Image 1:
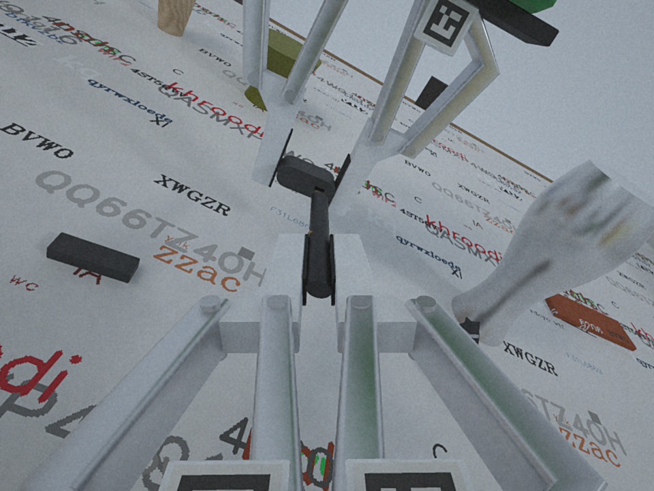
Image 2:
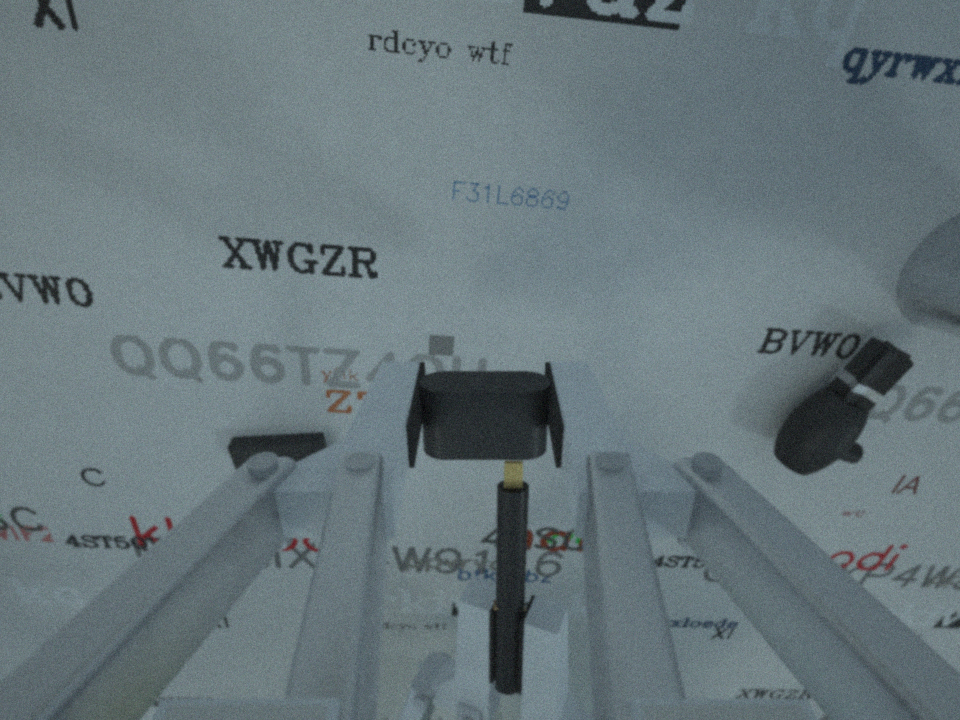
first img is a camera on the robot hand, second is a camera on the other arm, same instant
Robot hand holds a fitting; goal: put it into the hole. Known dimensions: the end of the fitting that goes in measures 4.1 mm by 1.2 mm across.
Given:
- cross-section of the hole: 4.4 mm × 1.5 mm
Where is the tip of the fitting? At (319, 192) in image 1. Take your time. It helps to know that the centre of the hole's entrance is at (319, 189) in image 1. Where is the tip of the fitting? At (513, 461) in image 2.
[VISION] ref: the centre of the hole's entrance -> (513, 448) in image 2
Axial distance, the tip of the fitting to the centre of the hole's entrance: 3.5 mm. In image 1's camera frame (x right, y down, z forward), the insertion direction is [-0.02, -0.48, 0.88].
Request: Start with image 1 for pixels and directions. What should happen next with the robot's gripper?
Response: It's lined up and straight, so slide it straight in.
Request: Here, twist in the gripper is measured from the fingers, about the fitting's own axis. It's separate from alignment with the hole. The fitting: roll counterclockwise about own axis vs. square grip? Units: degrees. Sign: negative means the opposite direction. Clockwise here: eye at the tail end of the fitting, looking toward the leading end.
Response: -23
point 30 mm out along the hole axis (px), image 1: (319, 218)
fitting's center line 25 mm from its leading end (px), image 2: (511, 551)
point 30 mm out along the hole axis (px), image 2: (510, 556)
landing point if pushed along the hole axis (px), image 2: (514, 448)
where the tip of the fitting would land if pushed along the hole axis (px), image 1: (319, 189)
